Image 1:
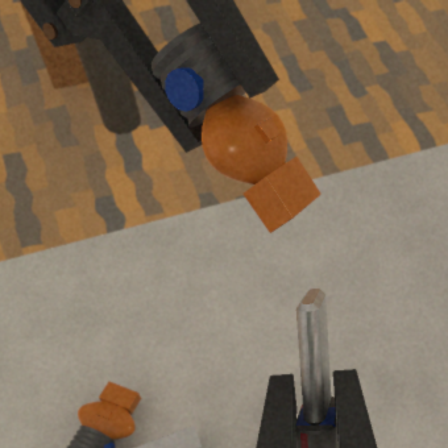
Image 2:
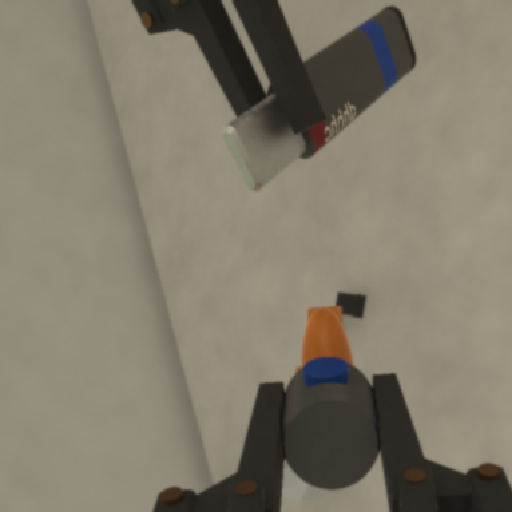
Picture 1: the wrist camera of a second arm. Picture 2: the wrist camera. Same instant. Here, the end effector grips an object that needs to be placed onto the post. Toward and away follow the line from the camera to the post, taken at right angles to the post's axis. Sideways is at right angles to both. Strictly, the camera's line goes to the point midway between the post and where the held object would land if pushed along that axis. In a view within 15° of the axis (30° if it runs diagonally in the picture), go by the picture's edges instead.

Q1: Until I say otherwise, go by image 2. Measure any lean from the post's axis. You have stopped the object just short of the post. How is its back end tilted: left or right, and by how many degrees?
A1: Right, 10.1°

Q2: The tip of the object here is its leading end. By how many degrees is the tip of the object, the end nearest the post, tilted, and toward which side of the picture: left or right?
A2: 10.1° to the left

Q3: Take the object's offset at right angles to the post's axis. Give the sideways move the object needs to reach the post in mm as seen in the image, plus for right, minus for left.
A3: -58.5 mm

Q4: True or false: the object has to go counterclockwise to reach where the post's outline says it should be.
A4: True.

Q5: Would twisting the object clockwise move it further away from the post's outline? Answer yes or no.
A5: Yes

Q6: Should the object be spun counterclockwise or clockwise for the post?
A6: Counterclockwise

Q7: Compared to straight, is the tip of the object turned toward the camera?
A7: No

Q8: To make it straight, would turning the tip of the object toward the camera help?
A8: Yes

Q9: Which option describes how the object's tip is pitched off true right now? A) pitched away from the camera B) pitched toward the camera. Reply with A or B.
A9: A

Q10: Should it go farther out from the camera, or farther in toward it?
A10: Farther in toward the camera, 14.1 mm.

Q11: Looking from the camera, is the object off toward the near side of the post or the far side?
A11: Far side

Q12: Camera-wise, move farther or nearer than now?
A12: Nearer
